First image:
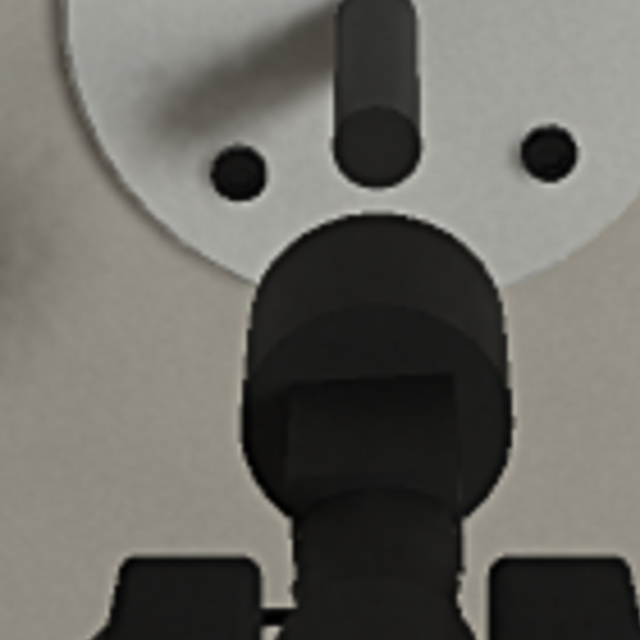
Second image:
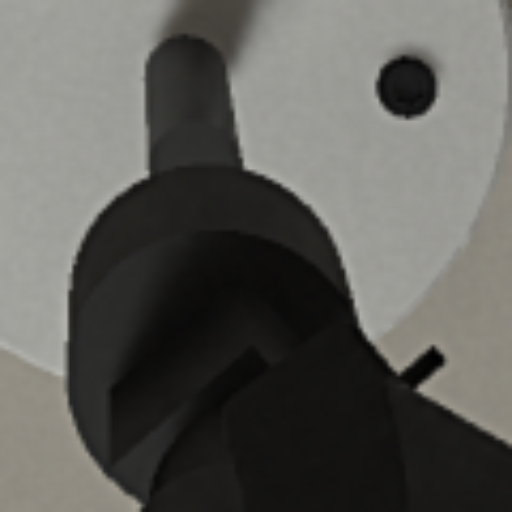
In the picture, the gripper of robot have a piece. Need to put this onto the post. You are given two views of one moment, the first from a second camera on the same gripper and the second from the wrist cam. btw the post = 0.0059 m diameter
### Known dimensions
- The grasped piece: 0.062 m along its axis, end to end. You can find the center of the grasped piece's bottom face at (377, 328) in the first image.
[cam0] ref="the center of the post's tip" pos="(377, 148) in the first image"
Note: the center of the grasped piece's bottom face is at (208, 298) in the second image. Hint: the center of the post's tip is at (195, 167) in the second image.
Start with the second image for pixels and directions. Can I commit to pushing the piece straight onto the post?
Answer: Yes. It's lined up and straight, so slide it straight on.
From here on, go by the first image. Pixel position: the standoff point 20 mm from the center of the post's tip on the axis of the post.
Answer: (377, 271)
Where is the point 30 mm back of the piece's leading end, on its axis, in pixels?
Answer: (375, 586)
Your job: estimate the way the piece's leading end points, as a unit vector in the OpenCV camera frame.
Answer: [0.00, -0.41, 0.91]
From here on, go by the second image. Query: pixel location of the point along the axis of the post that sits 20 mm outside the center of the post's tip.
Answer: (205, 260)
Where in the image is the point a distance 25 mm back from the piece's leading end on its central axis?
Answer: (227, 467)
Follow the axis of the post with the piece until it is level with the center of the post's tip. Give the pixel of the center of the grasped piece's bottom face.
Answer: (193, 165)
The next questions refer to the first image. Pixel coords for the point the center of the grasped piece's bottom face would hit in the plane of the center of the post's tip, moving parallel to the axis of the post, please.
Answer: (376, 150)
